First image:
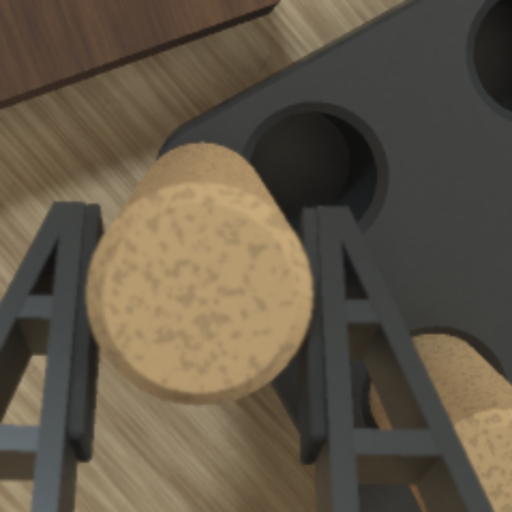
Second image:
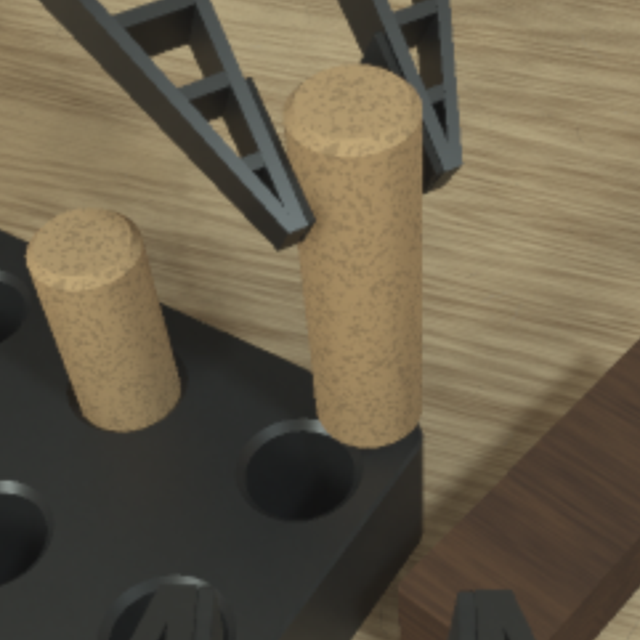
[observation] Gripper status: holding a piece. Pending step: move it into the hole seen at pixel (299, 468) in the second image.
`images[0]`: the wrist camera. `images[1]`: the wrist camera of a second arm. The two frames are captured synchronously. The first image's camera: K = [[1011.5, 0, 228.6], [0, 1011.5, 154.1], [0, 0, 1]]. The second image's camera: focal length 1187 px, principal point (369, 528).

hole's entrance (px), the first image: (313, 177)
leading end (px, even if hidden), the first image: (201, 206)
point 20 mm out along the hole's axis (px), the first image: (326, 187)
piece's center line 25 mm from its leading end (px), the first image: (201, 224)
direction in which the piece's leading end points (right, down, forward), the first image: [-0.02, -0.06, 1.00]
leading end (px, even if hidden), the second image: (369, 411)
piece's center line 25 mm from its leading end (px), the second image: (365, 337)
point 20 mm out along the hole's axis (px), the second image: (291, 413)
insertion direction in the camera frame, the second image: [0.04, 0.55, 0.83]
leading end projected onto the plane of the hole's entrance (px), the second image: (370, 415)
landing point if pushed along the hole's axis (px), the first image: (201, 205)
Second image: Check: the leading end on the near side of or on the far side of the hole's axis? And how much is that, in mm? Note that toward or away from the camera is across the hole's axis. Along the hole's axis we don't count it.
13.6 mm to the far side
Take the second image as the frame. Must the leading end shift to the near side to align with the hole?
yes
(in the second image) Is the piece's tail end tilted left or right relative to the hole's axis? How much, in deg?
0.0°
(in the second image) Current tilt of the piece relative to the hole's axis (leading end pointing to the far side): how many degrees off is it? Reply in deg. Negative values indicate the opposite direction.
0.0
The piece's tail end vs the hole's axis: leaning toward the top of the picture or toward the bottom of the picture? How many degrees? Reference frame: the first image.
0.0°
